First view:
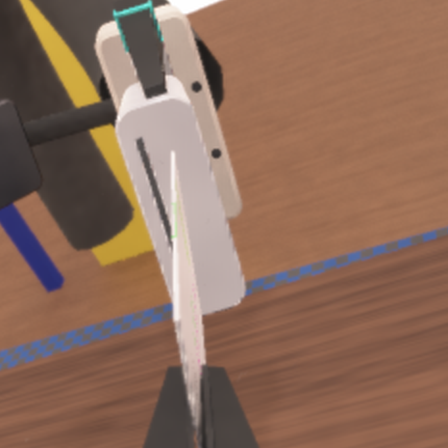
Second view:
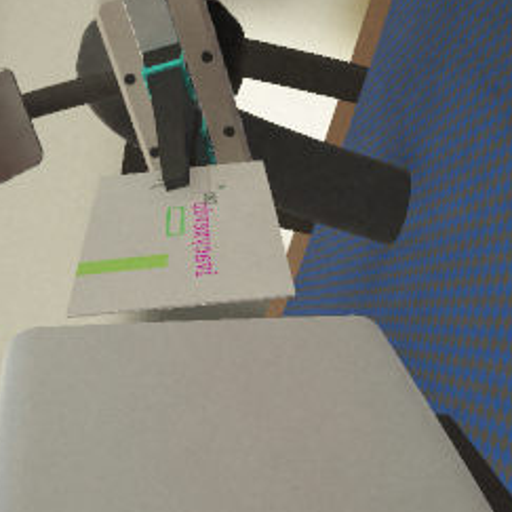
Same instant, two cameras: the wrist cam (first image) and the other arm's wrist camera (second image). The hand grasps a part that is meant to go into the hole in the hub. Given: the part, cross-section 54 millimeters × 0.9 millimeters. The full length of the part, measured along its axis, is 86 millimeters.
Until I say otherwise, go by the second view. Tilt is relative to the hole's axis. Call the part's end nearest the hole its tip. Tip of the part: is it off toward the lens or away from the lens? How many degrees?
Away from the lens, 2°
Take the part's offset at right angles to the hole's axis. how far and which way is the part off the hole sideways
1.9 mm left
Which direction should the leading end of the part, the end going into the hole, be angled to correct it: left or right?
right
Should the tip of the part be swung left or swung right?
It should be swung right.
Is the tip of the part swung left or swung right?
It's swung left.
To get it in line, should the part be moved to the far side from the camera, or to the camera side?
To the camera side, 6.0 mm.
